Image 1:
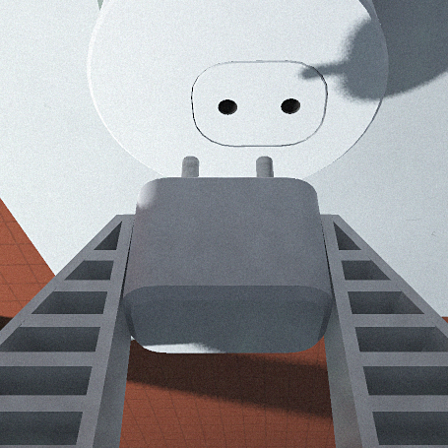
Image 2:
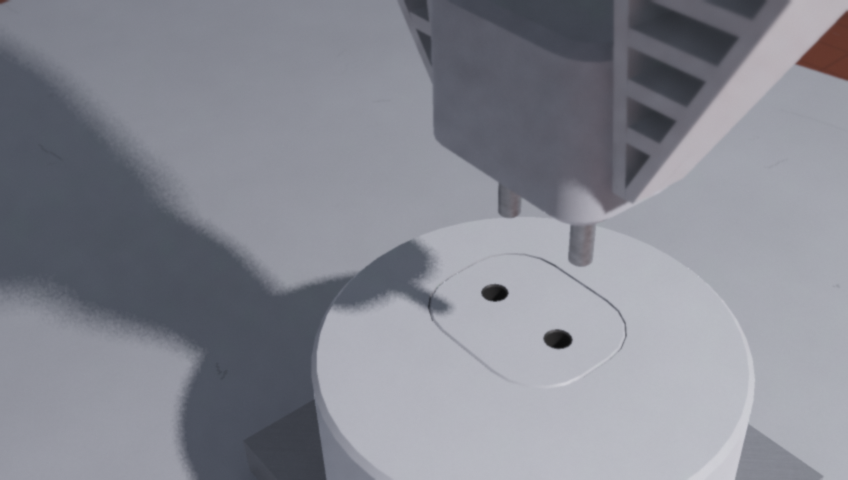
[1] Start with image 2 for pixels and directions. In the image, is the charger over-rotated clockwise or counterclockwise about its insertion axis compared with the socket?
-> clockwise
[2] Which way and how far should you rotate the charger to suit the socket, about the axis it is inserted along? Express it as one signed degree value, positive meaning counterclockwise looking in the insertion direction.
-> +2°
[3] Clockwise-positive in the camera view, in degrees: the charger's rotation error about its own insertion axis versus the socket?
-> 2°
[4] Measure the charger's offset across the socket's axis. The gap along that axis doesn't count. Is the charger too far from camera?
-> No
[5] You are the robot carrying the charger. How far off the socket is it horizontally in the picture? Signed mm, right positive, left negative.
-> +2.9 mm
